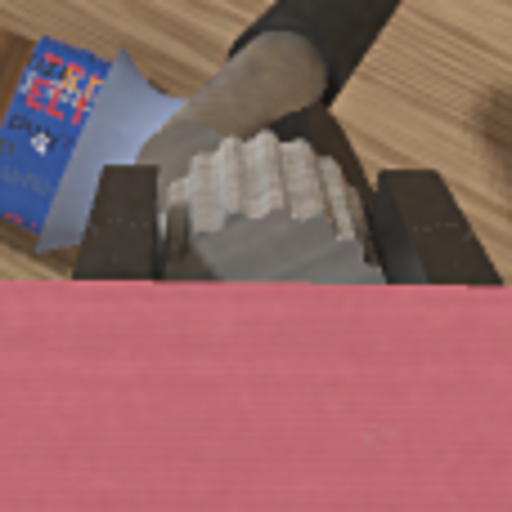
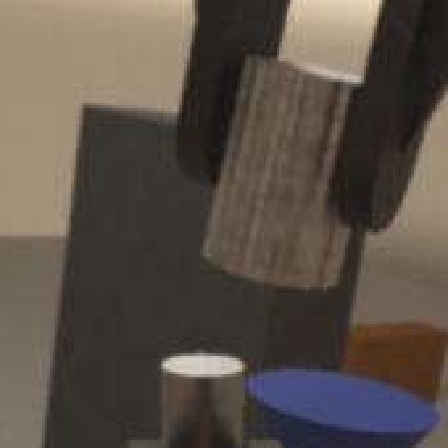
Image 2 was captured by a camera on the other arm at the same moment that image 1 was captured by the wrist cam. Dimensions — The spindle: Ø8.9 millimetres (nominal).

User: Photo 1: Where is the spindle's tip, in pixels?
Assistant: (189, 180)
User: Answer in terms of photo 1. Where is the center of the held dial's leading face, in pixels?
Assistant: (261, 232)
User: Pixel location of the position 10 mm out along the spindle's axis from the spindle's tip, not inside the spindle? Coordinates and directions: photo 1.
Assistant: (159, 214)
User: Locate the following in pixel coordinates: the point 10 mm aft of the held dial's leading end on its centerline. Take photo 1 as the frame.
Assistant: (266, 274)
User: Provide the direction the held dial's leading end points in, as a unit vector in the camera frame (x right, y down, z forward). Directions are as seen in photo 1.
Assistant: [-0.03, -0.13, 0.99]
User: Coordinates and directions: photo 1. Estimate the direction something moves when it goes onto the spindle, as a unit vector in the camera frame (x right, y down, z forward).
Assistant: [0.17, -0.13, 0.98]
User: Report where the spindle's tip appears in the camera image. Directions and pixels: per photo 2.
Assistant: (203, 365)
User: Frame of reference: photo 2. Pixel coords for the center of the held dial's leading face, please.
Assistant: (269, 267)
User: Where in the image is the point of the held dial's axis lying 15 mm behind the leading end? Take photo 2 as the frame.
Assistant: (302, 125)
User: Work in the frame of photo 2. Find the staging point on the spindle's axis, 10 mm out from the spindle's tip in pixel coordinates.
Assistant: (204, 275)
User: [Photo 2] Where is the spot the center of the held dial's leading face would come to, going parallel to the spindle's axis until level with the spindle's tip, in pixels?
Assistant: (267, 374)
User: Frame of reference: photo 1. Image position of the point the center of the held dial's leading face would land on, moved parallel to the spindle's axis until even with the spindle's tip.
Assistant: (288, 191)
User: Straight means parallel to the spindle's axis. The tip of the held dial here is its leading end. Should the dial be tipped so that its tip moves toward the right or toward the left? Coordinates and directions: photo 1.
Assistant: Its tip should move toward the right.
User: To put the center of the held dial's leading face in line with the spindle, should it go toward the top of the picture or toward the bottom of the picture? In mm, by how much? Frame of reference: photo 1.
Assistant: 0.6 mm up
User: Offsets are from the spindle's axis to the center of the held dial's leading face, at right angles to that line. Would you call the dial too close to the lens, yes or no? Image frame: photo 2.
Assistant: Yes
